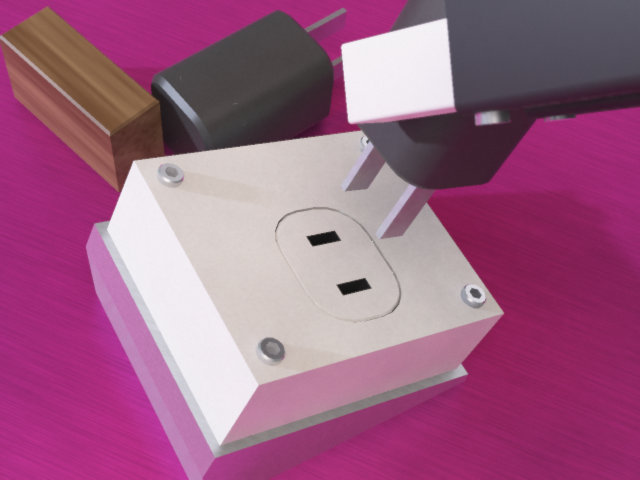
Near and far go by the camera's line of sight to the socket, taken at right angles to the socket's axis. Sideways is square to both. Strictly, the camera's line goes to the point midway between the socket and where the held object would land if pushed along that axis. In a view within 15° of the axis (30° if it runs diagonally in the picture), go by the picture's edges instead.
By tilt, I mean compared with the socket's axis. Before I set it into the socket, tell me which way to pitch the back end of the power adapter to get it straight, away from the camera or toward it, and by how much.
Toward the camera by 6°
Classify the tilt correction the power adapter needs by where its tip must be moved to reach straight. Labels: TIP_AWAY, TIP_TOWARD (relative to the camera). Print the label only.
TIP_AWAY
